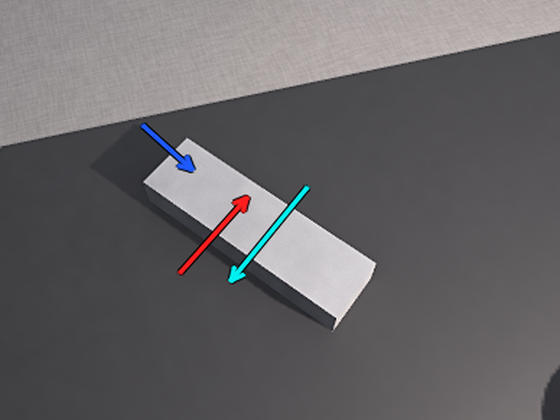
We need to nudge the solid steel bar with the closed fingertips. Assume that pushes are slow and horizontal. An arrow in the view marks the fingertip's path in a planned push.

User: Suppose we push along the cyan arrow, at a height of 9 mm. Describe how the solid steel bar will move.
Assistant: It slides, and turns clockwise by about 30° (seen from above).

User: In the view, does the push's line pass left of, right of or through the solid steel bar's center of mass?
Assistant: Right of it

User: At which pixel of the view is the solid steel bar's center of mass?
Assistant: [256, 230]

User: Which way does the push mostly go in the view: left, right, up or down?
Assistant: down
